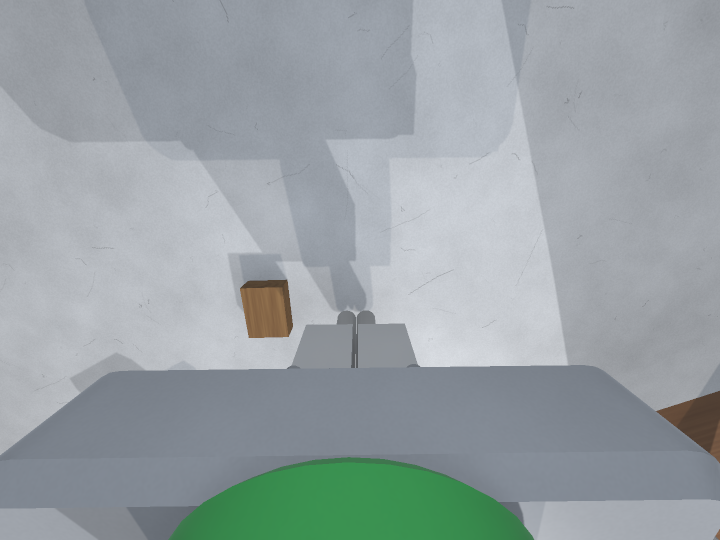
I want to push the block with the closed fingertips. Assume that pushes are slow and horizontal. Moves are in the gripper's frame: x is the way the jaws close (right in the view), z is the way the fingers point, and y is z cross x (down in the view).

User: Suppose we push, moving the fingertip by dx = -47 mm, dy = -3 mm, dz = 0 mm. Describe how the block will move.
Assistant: It slides, and turns clockwise by about 45° (seen from above).
